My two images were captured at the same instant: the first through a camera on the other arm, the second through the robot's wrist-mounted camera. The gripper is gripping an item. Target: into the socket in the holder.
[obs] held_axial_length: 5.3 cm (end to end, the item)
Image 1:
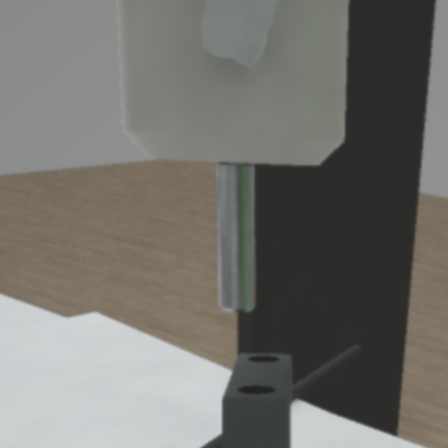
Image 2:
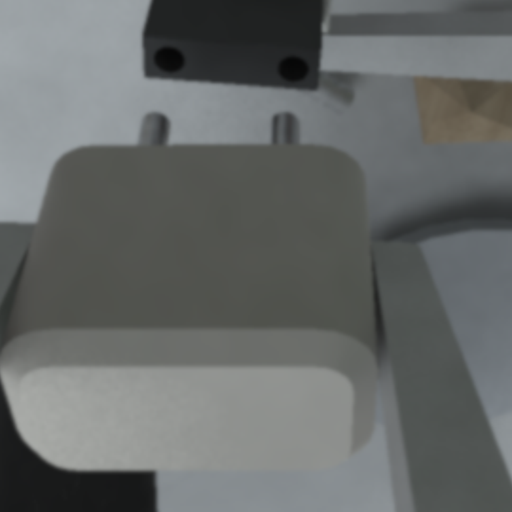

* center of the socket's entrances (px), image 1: (260, 373)
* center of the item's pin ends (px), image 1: (237, 296)
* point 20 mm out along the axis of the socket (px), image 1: (259, 223)
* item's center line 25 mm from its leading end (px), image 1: (235, 96)
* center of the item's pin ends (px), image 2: (220, 121)
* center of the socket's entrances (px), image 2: (231, 64)
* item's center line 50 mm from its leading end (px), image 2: (192, 396)
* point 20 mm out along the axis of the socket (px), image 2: (219, 147)
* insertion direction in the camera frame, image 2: [0.03, -0.68, 0.73]
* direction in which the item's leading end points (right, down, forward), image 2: [0.00, -0.68, 0.73]
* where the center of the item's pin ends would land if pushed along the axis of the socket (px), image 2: (226, 80)
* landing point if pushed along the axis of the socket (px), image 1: (237, 371)
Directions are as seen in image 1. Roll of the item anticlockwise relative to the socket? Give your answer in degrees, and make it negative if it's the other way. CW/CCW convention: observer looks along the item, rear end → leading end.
4
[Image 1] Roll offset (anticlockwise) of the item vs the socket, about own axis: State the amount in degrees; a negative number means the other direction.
4
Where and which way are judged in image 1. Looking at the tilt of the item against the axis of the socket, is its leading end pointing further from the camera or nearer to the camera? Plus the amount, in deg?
further, 2°
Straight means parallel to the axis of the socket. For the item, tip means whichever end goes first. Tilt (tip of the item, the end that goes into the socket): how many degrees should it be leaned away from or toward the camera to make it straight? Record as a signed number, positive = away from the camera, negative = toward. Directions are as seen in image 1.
-2°
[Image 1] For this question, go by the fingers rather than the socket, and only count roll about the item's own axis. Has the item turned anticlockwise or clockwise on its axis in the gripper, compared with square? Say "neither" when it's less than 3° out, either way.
anticlockwise
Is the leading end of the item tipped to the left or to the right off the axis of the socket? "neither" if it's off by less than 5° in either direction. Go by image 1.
neither
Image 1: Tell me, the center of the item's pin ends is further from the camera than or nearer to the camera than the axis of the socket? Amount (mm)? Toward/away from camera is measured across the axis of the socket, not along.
further, 1 mm
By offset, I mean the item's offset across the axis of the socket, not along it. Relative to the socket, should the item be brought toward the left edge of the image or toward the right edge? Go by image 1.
It should be brought toward the right edge.
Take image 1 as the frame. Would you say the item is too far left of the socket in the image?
Yes
